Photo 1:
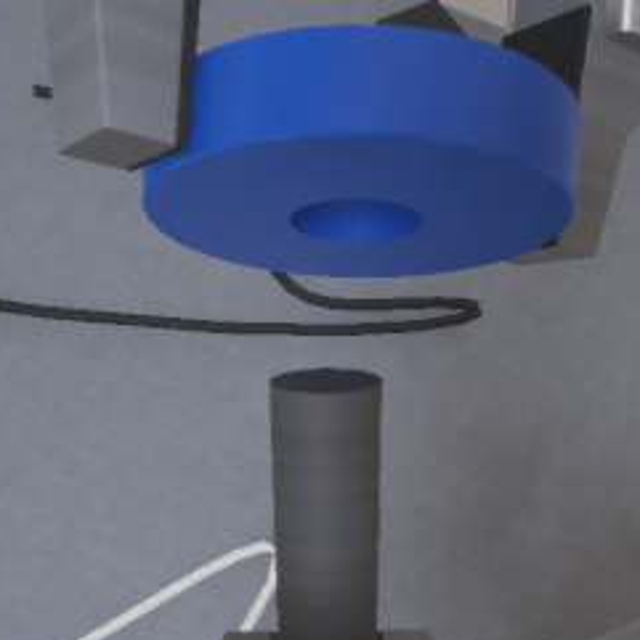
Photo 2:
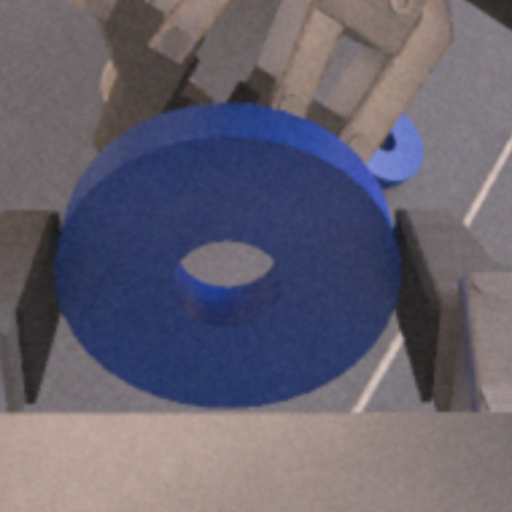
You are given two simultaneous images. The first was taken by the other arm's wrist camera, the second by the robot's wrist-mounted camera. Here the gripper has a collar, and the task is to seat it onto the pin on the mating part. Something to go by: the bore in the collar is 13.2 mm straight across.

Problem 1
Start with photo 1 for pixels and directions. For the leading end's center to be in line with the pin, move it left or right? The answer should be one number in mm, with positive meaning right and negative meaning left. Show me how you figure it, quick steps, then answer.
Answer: Leading end at [356, 222], pin at [325, 380]
Gap along the axis ≈ 14.3 mm
Pushed straight on, it lands at [355, 369]
Its miss has a component of 29.7 px right
Scale that way ≈ 9.75 px/mm
Offset = 29.7 / 9.75 = 3.0 mm
So: -3.0
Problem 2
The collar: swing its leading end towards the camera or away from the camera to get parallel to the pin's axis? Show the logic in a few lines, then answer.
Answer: If it were straight, the collar would be seen about 86° from end-on
It's seen about 107° from end-on
Its tail end leans 107 - 86 = 21° away from the camera, so its leading end points towards the camera
So: away
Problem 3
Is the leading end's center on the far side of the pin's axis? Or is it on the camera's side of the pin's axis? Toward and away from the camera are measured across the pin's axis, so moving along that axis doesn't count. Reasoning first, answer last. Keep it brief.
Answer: Photo 1: leading end at [356, 222], pin at [325, 380]
Photo 2: leading end at [227, 246], pin at [238, 193]
Let g be the gap along the axis, d the offset away from photo 1's camera, and s the offset to the right in photo 1
s ≈ 3.1 mm
In photo 1 it looks 15.0 mm out along the axis: 0.98 g + 0.22 d = 15.0
In photo 2 it looks -5.6 mm across the axis (right is positive): -0.95 d - 0.3 s = -5.6
Solving: g = 14.2 mm, d = 4.9 mm
So: far side
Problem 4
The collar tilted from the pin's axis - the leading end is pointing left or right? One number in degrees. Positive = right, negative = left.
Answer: -2
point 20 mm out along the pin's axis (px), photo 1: [323, 159]
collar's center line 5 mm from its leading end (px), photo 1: [358, 169]
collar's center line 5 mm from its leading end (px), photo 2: [227, 270]
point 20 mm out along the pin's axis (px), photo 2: [279, 237]
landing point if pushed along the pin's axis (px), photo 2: [203, 213]
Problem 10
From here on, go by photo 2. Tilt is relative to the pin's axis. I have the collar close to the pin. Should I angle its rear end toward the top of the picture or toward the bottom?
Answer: Top
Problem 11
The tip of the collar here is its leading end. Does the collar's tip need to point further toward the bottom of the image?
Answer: Yes
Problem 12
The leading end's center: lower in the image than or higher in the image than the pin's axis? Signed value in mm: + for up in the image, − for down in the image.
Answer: -2.6
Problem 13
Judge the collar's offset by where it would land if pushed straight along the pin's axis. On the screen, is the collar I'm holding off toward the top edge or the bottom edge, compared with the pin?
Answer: bottom
